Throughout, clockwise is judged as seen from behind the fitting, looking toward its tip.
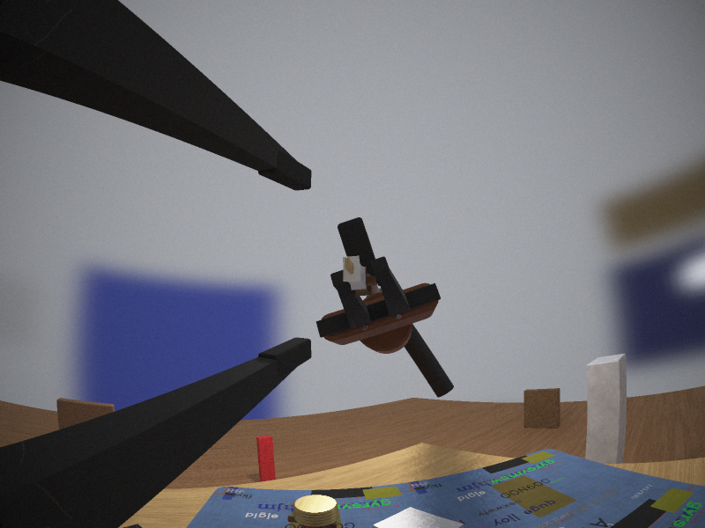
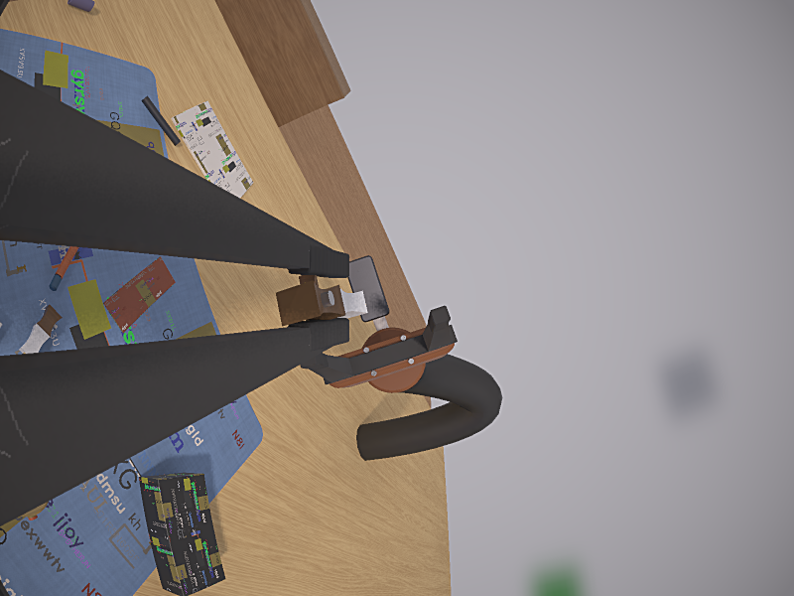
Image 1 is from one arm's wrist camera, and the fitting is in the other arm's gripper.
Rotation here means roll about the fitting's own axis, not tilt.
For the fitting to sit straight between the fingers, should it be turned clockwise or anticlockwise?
Clockwise
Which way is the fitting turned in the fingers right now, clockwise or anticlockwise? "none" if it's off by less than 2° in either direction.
Anticlockwise
